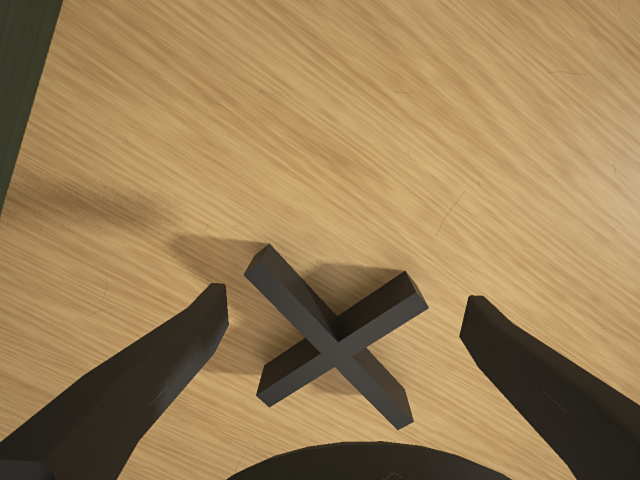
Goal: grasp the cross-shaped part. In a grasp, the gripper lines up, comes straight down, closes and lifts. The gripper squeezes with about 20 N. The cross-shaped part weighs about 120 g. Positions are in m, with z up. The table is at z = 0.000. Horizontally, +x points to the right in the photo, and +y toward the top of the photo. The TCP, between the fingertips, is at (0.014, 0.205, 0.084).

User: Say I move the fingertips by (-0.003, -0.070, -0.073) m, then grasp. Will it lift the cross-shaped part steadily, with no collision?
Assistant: Yes.
